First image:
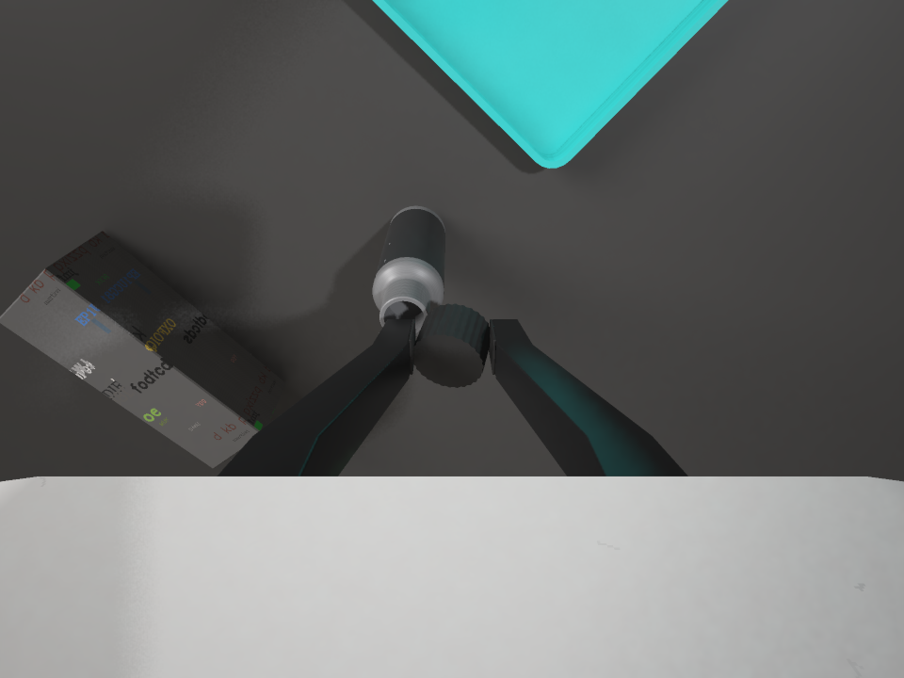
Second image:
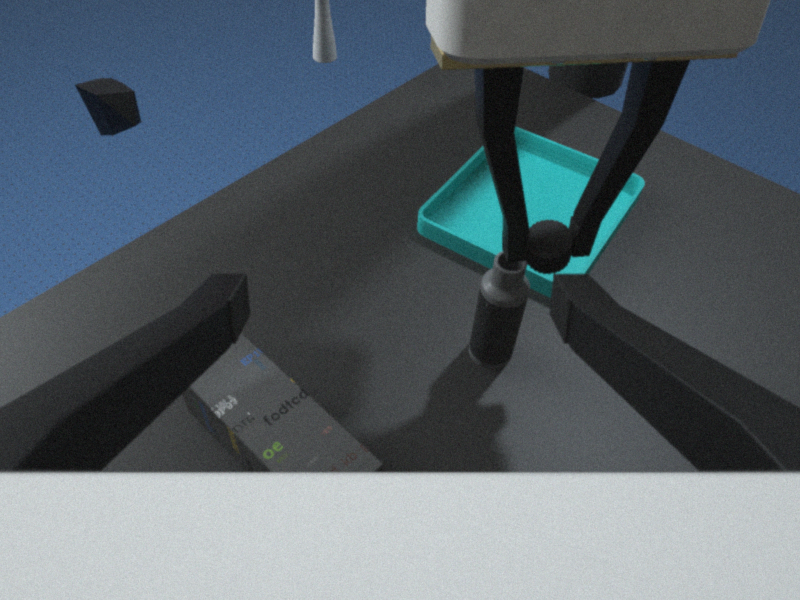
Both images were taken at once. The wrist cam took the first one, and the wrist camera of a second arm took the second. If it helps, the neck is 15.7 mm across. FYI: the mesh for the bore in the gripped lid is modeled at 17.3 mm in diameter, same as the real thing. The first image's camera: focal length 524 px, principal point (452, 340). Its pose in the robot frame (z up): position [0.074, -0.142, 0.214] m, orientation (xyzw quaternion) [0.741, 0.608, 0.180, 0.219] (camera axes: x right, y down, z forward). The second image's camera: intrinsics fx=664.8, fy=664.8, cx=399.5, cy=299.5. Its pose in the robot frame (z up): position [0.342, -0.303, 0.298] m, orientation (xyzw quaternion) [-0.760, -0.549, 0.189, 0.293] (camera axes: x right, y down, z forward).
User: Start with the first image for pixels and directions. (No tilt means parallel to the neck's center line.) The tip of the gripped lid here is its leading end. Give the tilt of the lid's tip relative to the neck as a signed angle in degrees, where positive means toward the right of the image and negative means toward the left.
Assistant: +12°
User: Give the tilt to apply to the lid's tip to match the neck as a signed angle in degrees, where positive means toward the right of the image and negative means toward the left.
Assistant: -12°
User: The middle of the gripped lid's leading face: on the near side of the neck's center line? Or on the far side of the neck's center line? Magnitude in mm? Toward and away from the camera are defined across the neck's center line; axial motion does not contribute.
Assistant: far side, 0.4 mm
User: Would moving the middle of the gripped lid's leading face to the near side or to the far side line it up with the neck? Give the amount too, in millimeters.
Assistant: near side, 0.4 mm
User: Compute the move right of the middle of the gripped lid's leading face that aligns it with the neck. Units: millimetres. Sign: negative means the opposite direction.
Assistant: -16.8
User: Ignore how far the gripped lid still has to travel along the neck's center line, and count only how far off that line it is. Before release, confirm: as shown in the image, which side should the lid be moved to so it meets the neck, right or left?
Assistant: Left
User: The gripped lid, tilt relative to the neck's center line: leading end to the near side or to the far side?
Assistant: near side
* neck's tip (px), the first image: (404, 319)
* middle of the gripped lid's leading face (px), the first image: (457, 331)
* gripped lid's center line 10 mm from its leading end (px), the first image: (450, 353)
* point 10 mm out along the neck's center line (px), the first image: (401, 336)
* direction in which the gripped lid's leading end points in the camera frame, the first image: [0.23, -0.67, 0.71]
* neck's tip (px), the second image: (511, 261)
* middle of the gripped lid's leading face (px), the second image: (547, 255)
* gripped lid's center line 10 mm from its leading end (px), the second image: (548, 243)
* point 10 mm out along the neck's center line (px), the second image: (514, 246)
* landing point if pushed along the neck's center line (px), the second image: (545, 261)
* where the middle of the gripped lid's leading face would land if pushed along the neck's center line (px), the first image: (457, 323)
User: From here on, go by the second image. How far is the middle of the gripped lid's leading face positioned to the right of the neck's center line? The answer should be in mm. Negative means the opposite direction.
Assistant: 15.9
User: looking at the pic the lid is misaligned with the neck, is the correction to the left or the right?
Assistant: to the left
